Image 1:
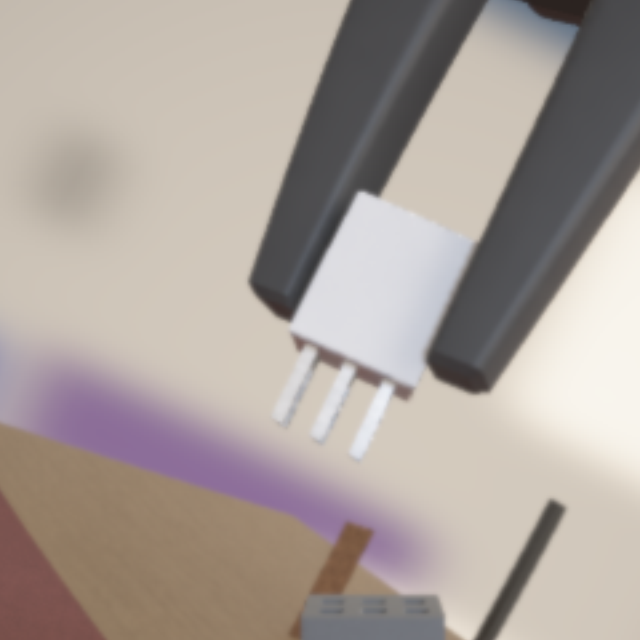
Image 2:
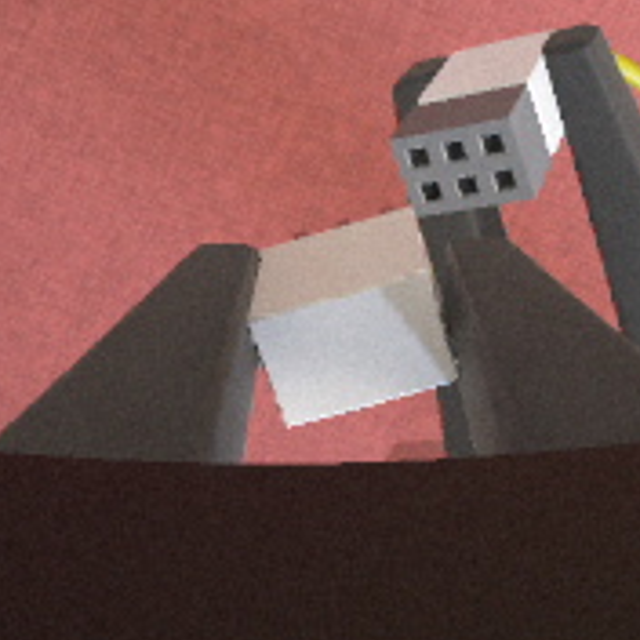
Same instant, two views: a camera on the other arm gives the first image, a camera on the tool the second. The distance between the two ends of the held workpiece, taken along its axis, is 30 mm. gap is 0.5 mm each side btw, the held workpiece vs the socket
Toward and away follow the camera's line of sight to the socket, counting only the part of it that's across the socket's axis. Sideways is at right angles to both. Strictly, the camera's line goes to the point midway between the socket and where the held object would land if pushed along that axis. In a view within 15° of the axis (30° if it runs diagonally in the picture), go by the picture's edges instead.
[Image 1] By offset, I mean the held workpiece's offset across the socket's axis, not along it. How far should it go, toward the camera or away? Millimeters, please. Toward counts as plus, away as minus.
+2 mm

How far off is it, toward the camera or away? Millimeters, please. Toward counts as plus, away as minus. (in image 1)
-2 mm

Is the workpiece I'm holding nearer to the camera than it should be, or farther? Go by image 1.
It's farther than it should be.

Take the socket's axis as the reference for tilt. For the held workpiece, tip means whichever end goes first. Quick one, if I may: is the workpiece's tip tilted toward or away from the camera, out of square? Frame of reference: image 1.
Toward

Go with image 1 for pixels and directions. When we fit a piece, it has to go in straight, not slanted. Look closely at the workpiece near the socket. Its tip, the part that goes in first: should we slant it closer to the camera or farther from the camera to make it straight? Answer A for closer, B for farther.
B

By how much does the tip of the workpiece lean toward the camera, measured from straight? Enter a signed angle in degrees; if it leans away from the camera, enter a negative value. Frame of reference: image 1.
6°

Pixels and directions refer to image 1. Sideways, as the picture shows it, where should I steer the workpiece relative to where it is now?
Further right

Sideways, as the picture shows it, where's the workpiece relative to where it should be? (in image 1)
Too far left

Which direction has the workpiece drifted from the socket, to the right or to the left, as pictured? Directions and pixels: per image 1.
It has drifted to the left.

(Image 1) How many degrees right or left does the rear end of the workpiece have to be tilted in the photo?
25° left.

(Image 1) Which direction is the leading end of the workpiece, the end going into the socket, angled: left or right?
left
